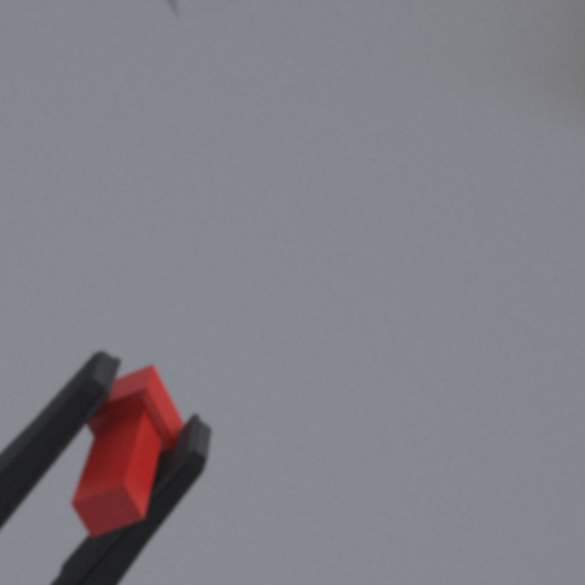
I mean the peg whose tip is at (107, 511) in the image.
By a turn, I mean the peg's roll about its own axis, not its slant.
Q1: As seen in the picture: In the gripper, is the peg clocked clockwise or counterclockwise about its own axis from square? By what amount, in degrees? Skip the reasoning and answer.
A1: Clockwise, 28 deg

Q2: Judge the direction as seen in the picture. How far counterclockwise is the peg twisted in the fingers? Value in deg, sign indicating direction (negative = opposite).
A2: -28

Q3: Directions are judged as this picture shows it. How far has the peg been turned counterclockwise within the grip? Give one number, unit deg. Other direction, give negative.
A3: -28
